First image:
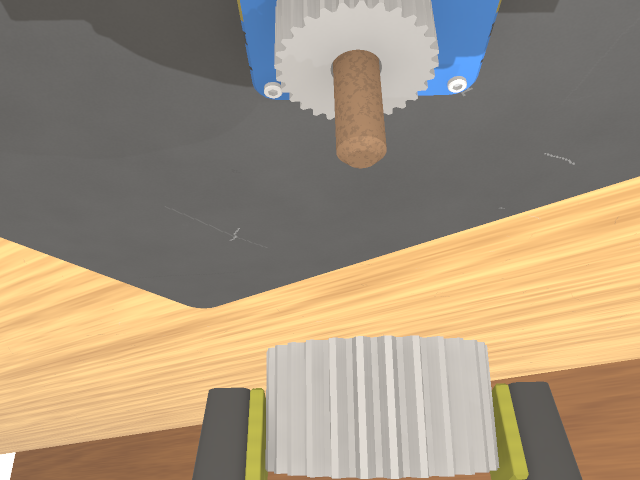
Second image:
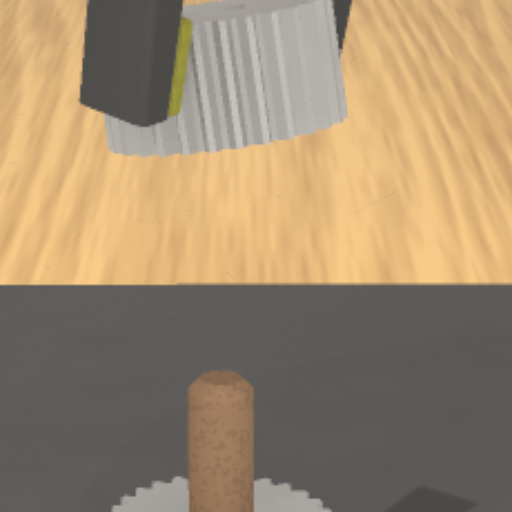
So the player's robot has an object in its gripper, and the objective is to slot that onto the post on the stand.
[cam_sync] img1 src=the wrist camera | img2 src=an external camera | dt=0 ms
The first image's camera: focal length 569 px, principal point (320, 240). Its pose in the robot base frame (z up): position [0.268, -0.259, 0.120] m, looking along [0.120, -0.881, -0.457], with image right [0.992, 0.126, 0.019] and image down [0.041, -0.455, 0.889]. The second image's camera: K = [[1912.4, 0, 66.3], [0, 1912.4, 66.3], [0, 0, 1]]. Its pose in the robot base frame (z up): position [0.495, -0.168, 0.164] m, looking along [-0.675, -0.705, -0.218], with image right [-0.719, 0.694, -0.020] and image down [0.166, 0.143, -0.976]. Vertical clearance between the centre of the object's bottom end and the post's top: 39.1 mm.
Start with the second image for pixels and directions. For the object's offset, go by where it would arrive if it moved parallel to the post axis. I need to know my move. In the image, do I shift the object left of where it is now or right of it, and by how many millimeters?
Left of it, 1.1 mm
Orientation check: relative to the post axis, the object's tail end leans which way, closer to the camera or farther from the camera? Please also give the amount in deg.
Farther, 6°
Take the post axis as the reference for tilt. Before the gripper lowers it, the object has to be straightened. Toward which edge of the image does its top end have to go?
Right
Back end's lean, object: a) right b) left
b
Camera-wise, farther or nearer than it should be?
Nearer
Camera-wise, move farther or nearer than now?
Farther
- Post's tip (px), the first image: (362, 159)
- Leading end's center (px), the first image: (375, 350)
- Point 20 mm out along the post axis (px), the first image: (367, 250)
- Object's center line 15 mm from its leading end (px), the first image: (379, 446)
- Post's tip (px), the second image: (220, 377)
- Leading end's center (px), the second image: (227, 131)
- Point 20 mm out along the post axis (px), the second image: (220, 252)
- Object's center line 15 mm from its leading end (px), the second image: (213, 31)
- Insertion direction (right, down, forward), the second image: [0.02, 0.98, 0.22]
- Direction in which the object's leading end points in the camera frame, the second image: [0.15, 0.98, 0.11]
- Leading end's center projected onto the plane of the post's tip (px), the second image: (228, 379)
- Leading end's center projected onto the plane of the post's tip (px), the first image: (362, 155)
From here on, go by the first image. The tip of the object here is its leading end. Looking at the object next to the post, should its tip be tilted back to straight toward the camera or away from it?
Its tip should be tilted back away from the camera.
